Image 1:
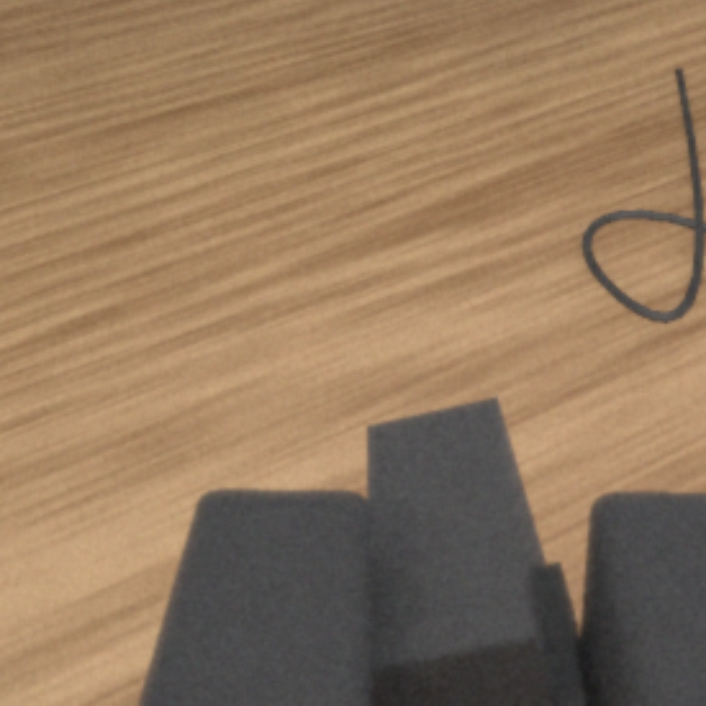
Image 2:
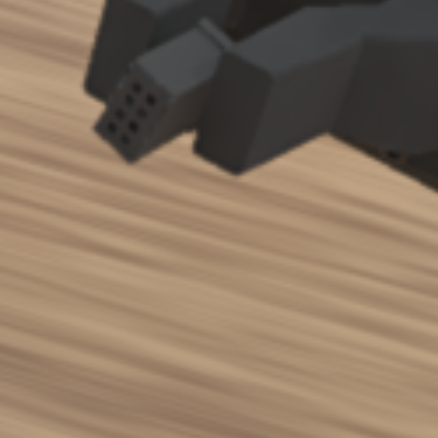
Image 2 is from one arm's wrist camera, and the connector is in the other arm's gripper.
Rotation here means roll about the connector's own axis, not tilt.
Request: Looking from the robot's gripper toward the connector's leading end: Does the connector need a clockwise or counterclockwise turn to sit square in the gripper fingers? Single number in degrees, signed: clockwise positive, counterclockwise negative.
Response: 16
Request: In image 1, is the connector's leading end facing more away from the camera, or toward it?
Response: Away
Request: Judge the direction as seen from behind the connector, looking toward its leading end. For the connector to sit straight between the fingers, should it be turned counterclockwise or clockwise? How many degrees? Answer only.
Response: 16° clockwise
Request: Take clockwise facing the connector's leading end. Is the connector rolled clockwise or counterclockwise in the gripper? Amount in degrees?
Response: 16° clockwise
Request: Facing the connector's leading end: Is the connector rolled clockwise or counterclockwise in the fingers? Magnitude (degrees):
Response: 16° clockwise
